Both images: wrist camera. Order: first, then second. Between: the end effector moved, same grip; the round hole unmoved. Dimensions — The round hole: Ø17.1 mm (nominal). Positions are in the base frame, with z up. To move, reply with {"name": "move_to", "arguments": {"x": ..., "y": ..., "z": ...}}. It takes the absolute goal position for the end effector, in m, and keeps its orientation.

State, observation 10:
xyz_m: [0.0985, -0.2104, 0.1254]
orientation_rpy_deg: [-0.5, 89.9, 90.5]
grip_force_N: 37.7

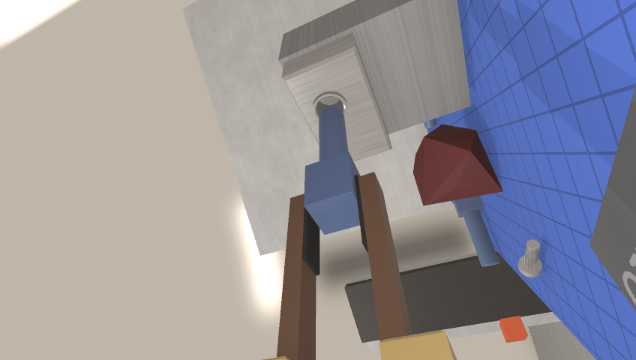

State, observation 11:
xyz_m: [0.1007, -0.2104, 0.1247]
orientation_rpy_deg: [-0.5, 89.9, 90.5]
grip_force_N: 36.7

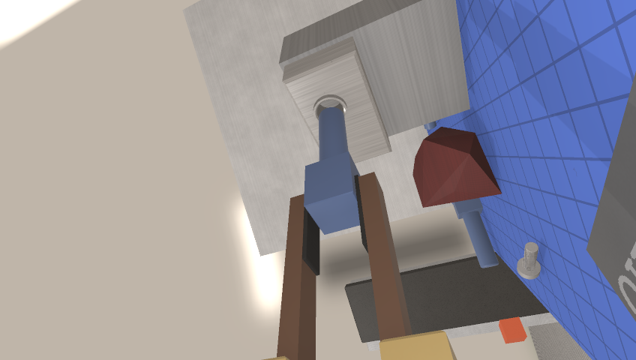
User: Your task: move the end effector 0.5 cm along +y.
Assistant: {"name": "move_to", "arguments": {"x": 0.1007, "y": -0.2054, "z": 0.1247}}

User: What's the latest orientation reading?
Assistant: [-0.5, 89.9, 90.5]
